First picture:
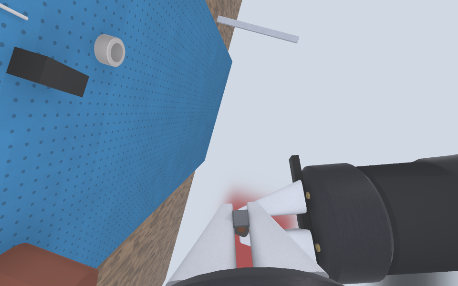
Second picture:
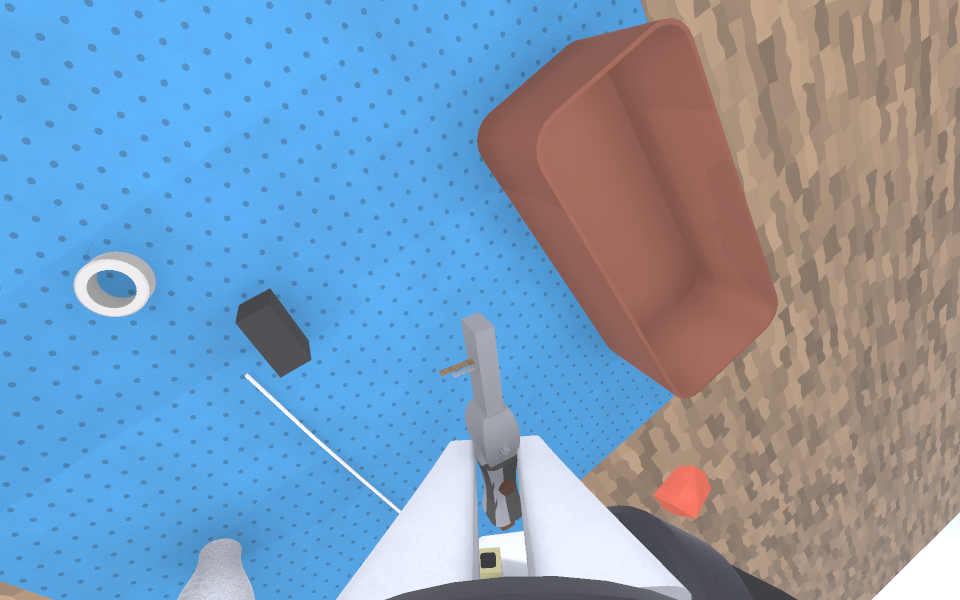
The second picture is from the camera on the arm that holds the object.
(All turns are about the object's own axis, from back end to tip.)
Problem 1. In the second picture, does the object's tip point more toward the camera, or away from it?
Away
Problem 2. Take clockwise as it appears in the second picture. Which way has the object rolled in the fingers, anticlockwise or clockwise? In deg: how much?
25.3° anticlockwise
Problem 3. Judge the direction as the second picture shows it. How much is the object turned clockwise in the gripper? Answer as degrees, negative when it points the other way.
-25.3
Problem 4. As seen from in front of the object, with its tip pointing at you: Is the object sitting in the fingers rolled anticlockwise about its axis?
No
